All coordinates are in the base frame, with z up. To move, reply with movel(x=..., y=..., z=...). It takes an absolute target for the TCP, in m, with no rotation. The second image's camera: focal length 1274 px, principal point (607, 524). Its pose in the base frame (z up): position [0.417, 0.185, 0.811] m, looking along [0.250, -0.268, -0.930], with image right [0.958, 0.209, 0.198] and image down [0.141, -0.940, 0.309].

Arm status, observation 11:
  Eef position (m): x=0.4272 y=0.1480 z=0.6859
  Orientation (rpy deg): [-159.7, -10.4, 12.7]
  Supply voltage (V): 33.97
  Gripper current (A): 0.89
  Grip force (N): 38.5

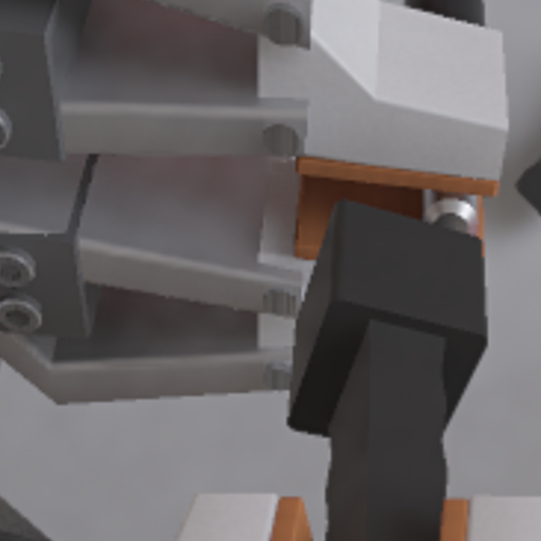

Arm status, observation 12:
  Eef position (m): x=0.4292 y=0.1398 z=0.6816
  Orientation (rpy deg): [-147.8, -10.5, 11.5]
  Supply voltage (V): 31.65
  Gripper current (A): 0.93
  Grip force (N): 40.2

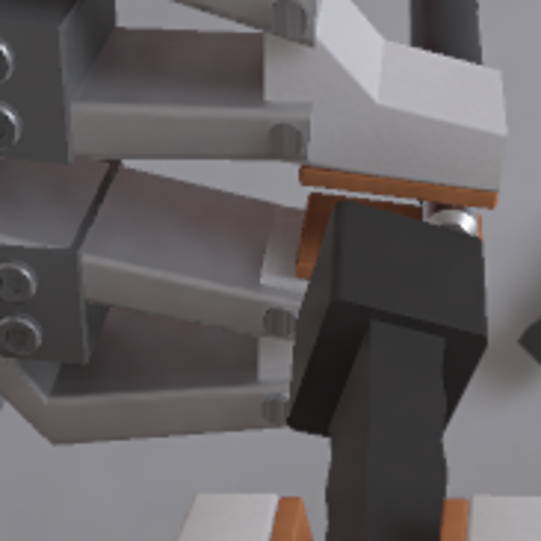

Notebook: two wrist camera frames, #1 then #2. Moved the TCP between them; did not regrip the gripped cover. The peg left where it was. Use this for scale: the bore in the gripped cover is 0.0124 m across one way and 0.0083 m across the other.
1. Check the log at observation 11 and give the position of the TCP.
x=0.4272 y=0.1480 z=0.6859
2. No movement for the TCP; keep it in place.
movel(x=0.4292, y=0.1398, z=0.6816)
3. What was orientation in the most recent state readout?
[-147.8, -10.5, 11.5]
